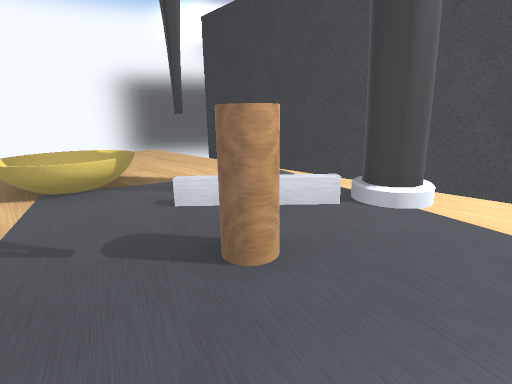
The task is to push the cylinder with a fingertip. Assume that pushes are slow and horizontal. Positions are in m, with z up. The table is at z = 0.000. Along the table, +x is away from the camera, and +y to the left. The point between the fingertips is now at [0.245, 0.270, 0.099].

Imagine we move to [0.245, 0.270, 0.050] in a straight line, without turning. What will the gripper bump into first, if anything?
Nothing
